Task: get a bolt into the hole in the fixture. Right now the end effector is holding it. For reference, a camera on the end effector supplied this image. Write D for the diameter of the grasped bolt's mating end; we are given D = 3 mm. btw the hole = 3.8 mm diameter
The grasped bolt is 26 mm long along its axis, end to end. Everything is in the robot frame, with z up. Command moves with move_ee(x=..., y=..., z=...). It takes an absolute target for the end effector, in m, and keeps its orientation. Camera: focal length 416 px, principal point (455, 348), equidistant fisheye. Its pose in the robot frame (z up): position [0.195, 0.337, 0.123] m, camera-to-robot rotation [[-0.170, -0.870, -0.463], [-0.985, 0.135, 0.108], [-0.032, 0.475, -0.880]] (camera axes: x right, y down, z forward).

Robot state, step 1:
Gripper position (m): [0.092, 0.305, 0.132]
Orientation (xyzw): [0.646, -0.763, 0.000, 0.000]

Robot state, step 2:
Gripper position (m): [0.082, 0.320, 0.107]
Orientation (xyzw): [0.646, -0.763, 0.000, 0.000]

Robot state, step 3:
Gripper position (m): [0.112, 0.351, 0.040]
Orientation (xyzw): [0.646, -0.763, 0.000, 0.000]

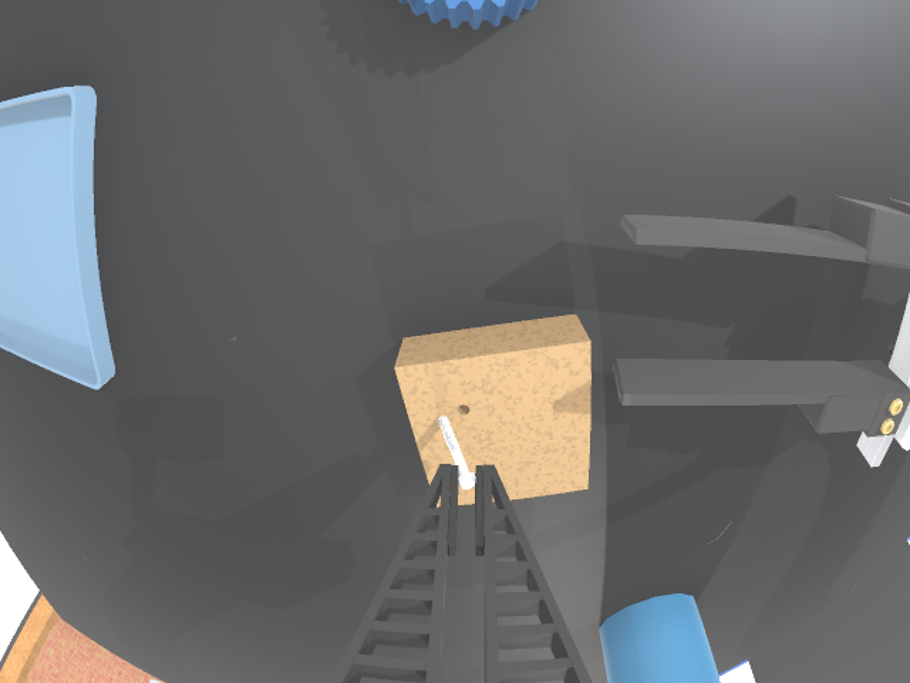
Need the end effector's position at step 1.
[0.092, 0.305, 0.132]
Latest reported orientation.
[0.646, -0.763, 0.000, 0.000]
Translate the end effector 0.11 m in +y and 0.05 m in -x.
move_ee(x=0.062, y=0.461, z=0.040)
